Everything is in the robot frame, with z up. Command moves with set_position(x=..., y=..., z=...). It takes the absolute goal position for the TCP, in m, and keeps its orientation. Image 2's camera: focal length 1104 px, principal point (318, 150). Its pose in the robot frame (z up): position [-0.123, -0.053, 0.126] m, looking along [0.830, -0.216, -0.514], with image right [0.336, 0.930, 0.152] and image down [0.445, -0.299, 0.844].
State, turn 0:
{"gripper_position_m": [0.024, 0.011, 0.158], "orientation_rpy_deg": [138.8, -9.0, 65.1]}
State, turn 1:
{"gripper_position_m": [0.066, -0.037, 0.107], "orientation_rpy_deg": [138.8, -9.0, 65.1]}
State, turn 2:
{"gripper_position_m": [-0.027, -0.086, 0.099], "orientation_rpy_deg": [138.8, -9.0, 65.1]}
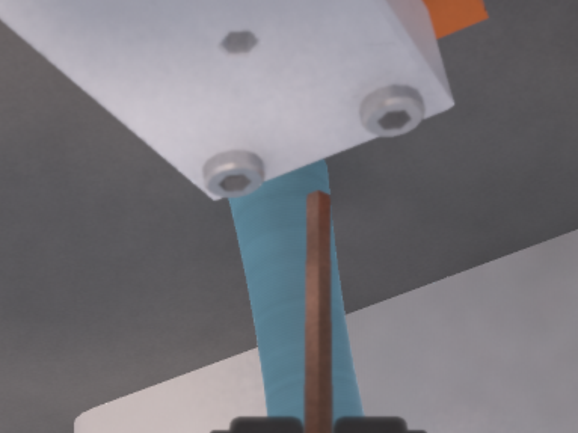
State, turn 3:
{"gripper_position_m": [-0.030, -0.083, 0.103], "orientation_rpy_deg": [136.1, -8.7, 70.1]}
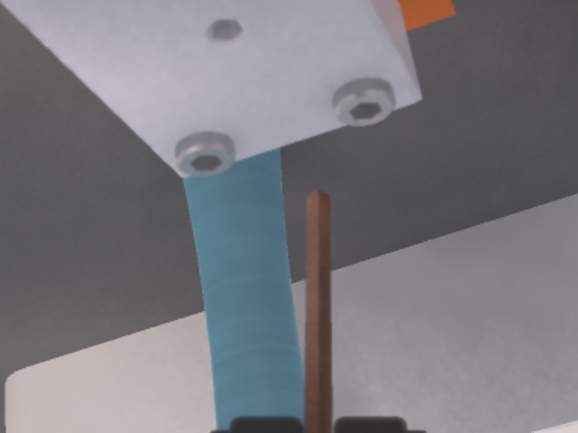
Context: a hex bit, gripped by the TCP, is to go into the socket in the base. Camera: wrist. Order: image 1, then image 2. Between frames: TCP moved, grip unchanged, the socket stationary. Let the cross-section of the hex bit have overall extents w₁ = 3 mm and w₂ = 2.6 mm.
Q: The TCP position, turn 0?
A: [0.024, 0.011, 0.158]

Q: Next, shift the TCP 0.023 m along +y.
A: set_position(x=-0.030, y=-0.060, z=0.103)

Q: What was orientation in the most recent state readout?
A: [136.1, -8.7, 70.1]
